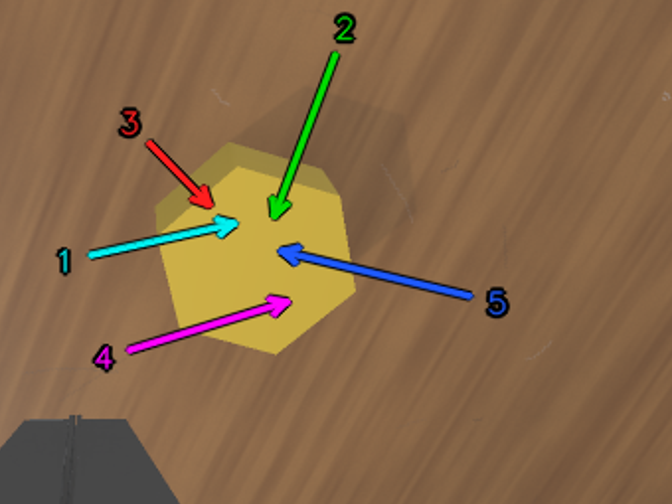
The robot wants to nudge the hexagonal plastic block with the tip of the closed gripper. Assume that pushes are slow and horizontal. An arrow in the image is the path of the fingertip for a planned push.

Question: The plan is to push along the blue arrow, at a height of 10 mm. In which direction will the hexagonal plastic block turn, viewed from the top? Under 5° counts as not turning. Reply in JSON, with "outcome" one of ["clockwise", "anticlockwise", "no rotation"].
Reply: {"outcome": "no rotation"}
